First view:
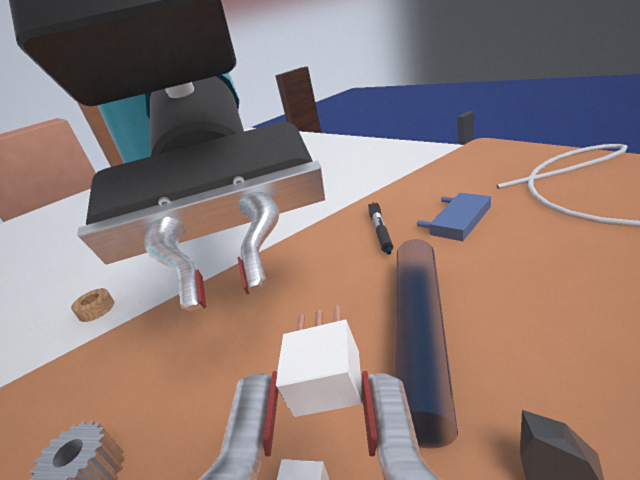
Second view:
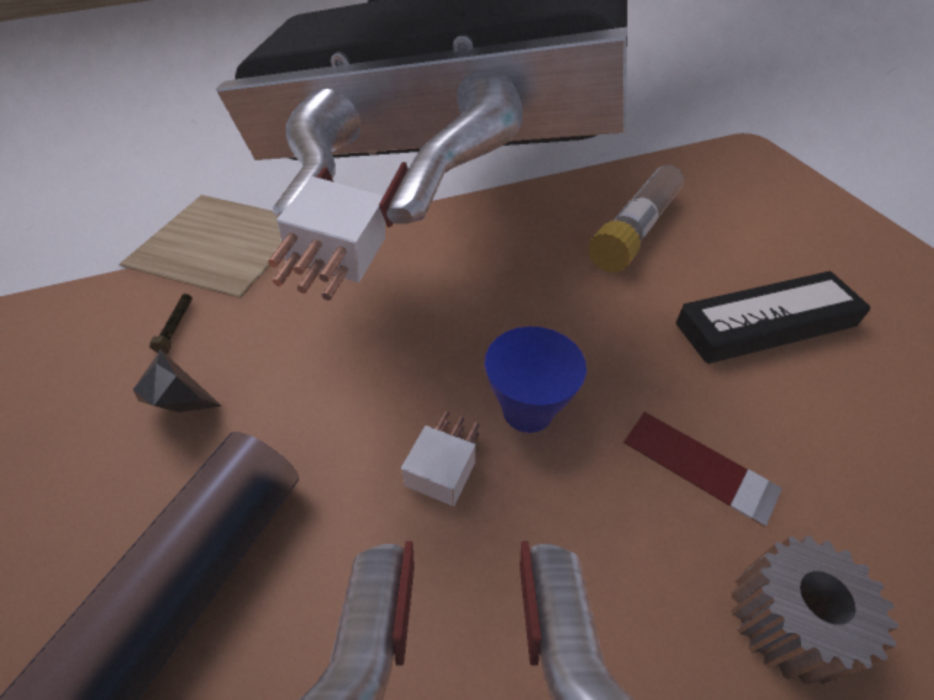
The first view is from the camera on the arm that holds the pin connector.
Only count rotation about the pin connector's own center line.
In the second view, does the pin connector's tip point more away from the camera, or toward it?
toward
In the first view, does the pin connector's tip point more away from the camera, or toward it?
away
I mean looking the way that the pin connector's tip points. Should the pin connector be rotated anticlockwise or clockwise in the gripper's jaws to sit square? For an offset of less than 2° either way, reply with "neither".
clockwise
